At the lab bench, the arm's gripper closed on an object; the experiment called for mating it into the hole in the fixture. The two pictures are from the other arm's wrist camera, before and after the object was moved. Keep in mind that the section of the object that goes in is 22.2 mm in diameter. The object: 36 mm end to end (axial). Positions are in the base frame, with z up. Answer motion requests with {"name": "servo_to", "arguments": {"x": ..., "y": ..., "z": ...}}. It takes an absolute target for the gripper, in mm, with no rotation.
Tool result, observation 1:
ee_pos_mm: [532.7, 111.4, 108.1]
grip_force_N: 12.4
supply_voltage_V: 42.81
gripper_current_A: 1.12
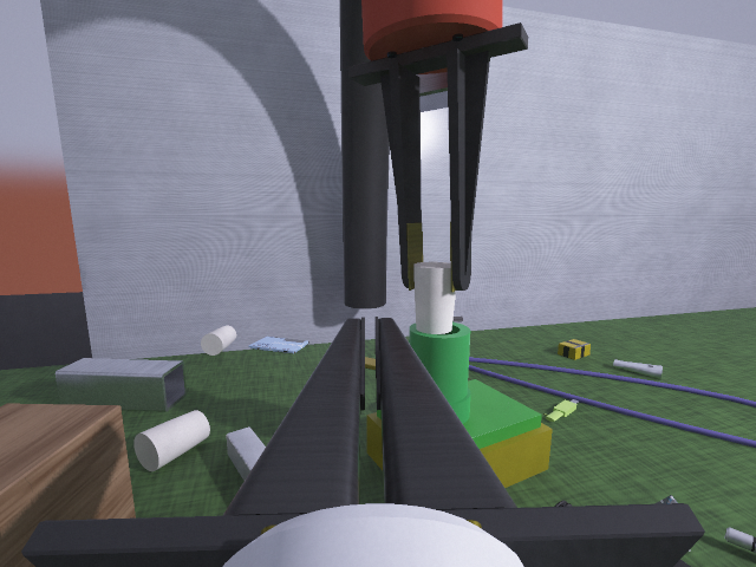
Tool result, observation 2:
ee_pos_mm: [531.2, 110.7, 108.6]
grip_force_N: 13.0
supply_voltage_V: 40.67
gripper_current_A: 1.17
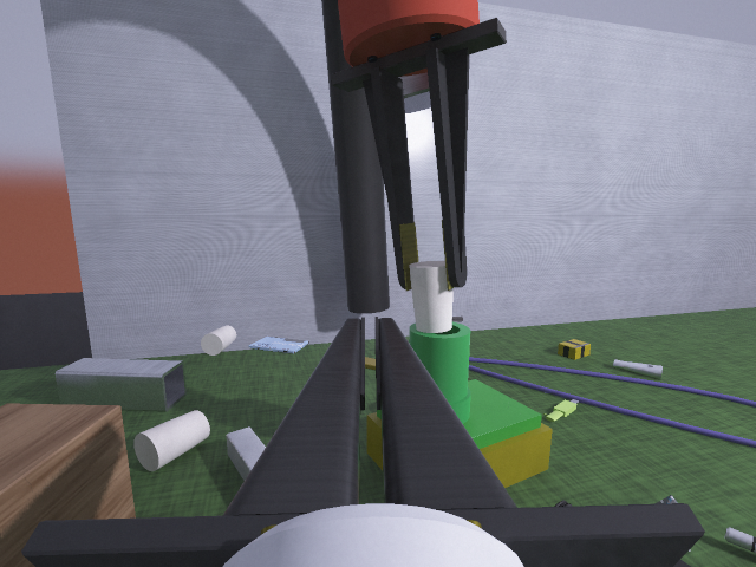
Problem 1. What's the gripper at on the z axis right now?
108.6
